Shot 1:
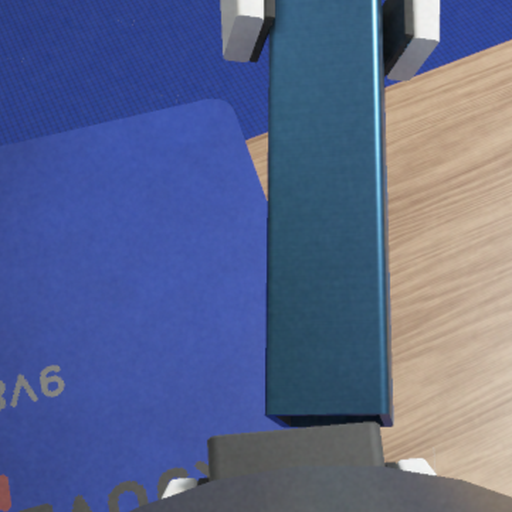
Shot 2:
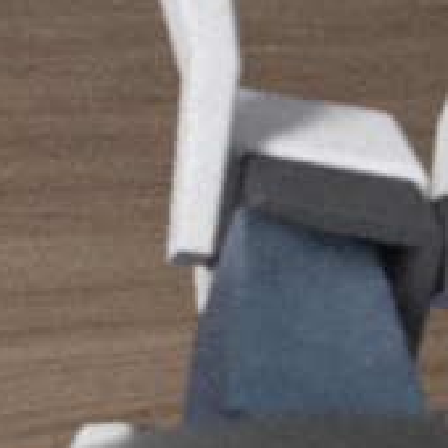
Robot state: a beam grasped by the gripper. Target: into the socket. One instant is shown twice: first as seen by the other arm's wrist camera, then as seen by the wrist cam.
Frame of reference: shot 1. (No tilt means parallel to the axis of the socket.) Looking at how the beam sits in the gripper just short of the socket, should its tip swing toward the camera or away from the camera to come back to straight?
Its tip should swing 7° toward the camera.
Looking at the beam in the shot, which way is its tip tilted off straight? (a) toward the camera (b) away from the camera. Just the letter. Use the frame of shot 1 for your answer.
b
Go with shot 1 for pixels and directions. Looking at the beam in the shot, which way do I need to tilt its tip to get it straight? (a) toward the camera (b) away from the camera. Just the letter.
a
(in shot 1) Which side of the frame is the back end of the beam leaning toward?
Right
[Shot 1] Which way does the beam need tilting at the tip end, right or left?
Right
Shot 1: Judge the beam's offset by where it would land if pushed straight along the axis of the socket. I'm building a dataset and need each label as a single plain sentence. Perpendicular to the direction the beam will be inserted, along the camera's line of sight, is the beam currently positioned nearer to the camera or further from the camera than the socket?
It is positioned nearer to the camera.
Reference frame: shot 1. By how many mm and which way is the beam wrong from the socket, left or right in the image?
7 mm right
